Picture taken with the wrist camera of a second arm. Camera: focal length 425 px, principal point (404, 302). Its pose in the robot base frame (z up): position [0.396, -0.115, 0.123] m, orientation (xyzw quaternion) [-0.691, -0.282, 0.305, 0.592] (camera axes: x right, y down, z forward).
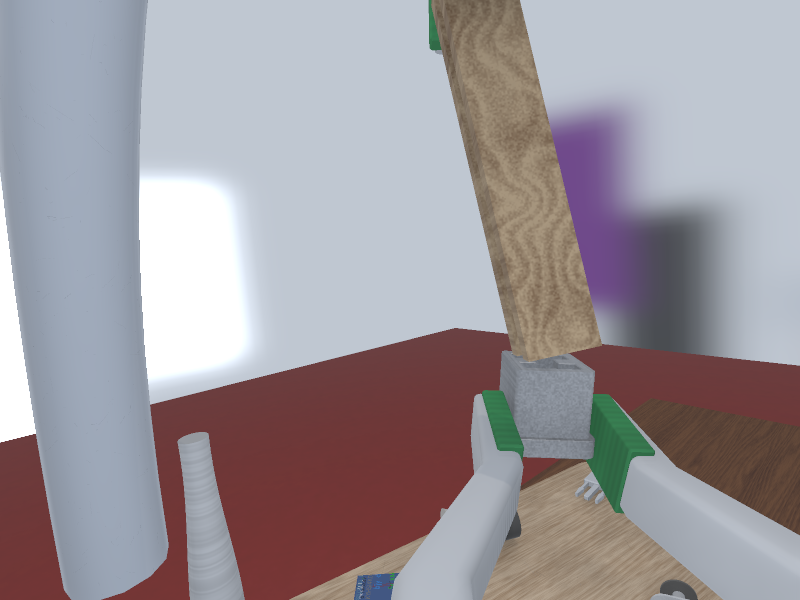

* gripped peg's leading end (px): (553, 350)
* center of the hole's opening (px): (544, 360)
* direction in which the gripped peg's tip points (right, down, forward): [0.22, 0.97, -0.02]
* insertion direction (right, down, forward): [-0.03, 0.99, 0.14]
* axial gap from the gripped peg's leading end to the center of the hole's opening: 10.7 mm
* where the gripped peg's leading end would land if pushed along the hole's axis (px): (550, 397)
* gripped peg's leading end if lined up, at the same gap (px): (547, 324)
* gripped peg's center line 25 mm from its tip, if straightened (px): (563, 233)
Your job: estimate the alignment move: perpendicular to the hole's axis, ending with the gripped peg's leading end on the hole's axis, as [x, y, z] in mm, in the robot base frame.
[-17.4, 27.3, -0.4]
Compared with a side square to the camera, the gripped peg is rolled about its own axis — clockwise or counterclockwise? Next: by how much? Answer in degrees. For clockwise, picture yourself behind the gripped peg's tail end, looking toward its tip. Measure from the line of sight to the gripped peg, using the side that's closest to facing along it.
16° counterclockwise
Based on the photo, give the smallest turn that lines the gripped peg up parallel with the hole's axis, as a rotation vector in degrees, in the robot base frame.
[-5, 16, -1]
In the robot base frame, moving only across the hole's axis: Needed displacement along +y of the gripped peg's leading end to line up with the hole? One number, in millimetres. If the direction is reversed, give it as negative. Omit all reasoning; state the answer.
27.3
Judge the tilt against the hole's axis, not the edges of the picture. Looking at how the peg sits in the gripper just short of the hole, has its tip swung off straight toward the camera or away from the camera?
Its tip has swung 4° toward the camera.
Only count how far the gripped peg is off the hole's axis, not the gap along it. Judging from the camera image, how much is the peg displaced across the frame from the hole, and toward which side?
1.9 mm toward the right
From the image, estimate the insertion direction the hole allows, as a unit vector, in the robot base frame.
[-0.09, -0.07, -0.99]
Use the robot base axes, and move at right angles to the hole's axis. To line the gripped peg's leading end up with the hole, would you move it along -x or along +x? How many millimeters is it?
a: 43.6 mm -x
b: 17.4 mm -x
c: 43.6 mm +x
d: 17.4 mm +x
b
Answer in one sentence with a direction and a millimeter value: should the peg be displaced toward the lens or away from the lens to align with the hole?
It should be displaced 32.3 mm away from the lens.
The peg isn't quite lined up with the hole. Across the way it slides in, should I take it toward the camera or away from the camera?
away
